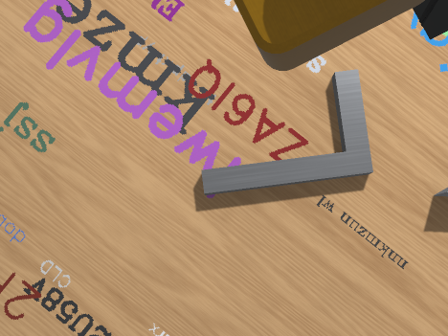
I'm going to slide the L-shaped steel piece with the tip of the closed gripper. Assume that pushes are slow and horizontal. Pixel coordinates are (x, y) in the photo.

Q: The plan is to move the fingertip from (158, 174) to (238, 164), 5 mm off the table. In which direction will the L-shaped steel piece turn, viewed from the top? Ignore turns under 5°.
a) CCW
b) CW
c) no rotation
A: c
